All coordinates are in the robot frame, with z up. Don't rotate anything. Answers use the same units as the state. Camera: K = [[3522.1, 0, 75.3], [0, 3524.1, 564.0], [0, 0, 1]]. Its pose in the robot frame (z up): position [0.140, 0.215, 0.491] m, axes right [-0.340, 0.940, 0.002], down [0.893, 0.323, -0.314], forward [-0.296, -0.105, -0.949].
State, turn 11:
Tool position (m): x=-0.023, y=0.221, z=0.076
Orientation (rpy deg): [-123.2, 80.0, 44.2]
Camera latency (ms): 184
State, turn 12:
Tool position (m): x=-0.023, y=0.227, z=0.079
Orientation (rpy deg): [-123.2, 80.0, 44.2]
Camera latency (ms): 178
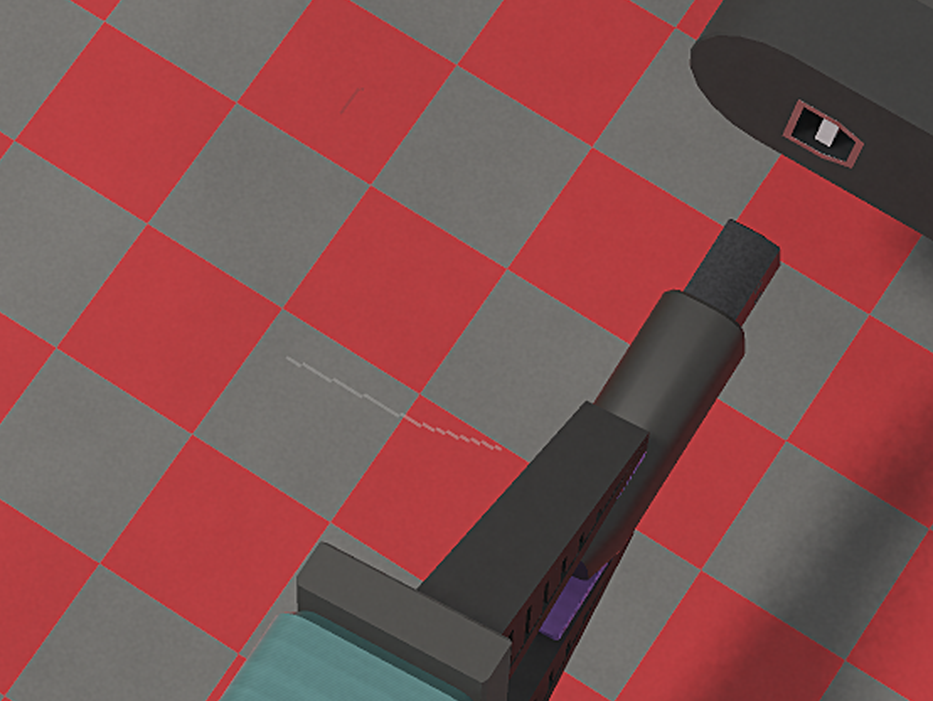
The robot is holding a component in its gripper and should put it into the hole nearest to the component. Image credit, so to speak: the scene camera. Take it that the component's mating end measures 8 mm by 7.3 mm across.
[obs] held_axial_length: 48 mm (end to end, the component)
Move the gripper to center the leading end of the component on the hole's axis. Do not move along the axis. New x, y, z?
x=-0.023, y=0.227, z=0.078
